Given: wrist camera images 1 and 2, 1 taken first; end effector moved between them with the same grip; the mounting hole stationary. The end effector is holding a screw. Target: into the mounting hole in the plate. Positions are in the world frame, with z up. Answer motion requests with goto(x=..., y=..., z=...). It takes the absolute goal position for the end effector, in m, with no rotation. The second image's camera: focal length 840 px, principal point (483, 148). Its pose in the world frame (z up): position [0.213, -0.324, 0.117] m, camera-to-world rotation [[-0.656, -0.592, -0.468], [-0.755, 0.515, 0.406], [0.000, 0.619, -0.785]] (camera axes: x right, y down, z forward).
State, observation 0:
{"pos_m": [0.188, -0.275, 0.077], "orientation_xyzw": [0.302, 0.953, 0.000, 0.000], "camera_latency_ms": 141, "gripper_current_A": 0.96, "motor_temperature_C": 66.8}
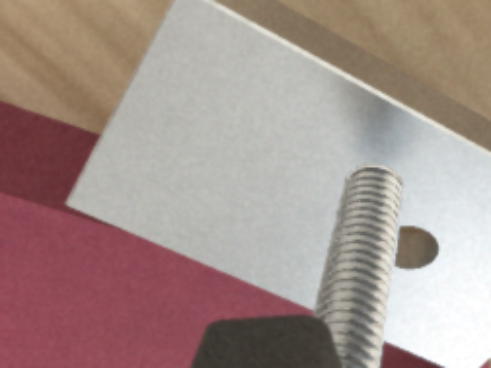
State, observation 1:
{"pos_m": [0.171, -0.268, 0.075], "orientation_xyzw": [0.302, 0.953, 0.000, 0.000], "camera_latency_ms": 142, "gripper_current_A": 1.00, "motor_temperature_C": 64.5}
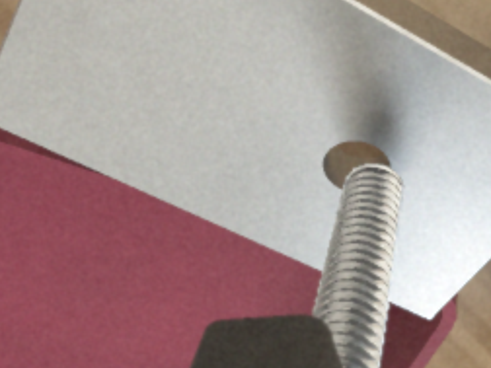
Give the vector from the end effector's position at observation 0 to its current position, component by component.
[-0.017, 0.007, -0.002]

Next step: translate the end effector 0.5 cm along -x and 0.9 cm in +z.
goto(x=0.166, y=-0.268, z=0.084)

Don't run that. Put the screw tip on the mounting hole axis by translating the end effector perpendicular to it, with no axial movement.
goto(x=0.173, y=-0.267, z=0.075)
